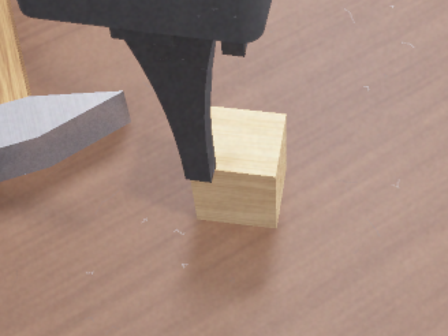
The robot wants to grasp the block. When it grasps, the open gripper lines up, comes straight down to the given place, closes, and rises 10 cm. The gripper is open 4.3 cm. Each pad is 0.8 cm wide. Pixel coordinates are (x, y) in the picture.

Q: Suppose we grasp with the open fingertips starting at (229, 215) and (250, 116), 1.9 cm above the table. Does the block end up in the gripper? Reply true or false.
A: true
